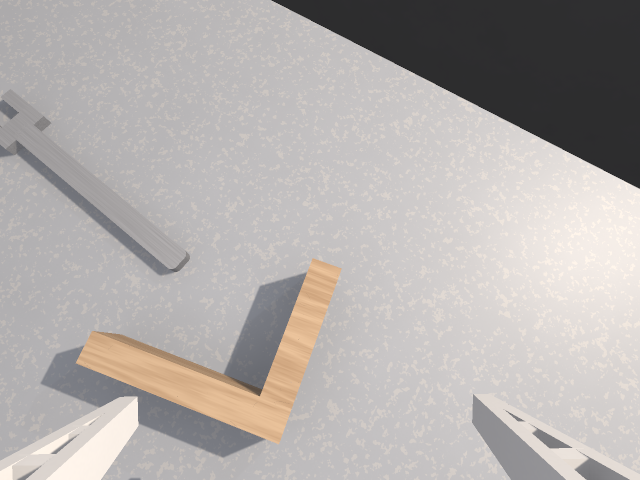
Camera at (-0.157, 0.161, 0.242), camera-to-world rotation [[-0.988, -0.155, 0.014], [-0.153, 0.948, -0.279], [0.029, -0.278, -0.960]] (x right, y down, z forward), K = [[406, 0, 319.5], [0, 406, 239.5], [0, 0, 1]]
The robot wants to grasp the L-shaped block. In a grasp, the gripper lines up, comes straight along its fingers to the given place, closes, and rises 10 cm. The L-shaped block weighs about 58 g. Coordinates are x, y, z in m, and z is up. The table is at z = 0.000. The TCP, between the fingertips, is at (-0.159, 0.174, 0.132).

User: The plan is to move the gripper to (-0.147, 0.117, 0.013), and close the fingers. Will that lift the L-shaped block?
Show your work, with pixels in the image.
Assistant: Open fingertips: (228, 275) and (376, 275)
Their height above the table: 0.013 m
Way in: clear.
The fingers overlap it by 0.022 m from their tips.
Width at the pads: 0.020 m
Once gripped, the pads press on it head-on.
Weight: about 58 g
Center of mass: (238, 361)
The pads can hold that.
Answer: Yes
